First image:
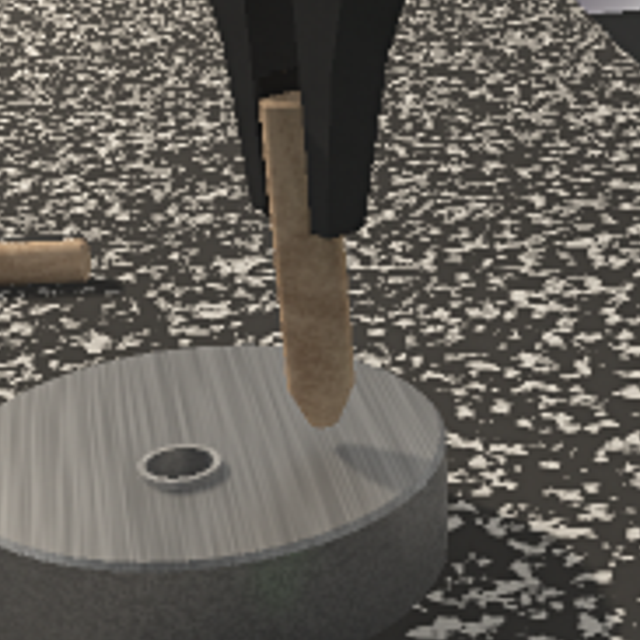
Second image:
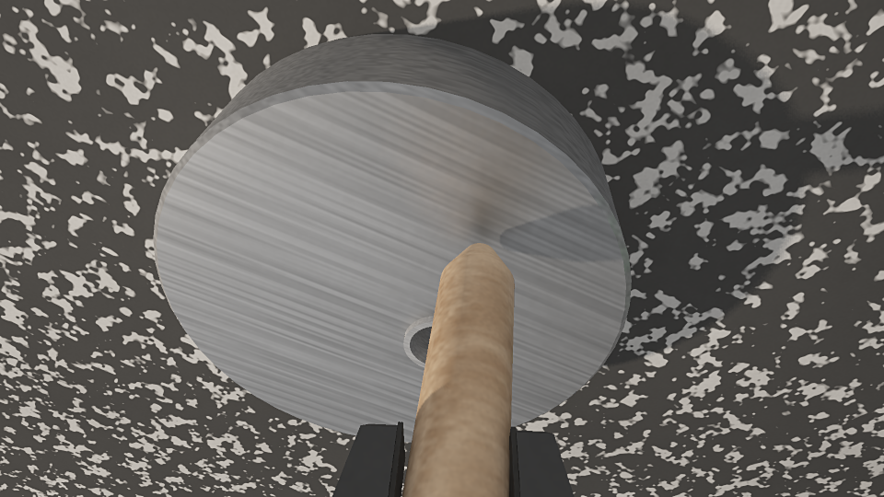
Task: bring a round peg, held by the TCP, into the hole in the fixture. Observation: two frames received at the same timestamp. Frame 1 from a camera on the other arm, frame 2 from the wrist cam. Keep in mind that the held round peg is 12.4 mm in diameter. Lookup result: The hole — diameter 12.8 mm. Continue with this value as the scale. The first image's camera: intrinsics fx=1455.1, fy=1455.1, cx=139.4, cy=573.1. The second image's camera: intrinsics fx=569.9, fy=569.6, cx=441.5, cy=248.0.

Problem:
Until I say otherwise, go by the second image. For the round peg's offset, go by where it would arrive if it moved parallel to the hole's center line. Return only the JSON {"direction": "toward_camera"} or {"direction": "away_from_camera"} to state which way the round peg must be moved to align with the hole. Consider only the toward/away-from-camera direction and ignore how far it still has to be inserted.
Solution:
{"direction": "away_from_camera"}
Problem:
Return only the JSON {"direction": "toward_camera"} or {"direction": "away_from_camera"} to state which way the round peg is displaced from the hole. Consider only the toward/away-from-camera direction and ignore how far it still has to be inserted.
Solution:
{"direction": "toward_camera"}
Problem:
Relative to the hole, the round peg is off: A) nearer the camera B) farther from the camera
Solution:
A
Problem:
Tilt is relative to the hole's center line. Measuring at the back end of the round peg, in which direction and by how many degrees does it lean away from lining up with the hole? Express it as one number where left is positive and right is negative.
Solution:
+2°
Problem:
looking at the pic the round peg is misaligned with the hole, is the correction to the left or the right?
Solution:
to the left
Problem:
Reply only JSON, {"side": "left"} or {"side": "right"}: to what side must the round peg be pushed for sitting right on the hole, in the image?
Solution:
{"side": "left"}
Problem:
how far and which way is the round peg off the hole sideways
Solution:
6 mm right
